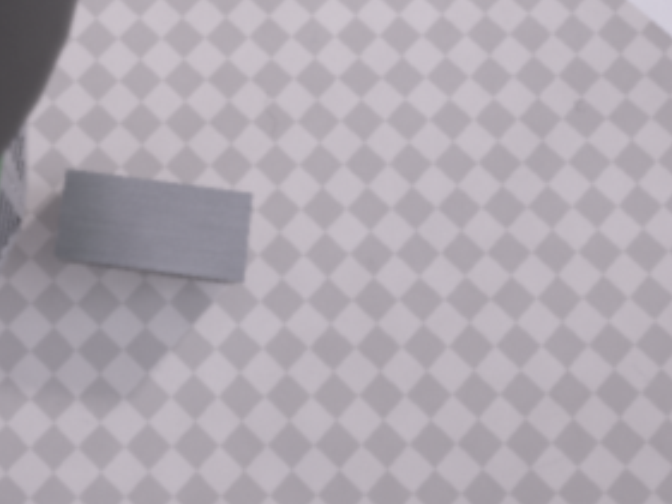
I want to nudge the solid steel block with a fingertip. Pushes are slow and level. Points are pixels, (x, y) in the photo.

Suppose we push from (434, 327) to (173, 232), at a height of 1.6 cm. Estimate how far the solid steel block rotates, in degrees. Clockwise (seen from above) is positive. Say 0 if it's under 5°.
0
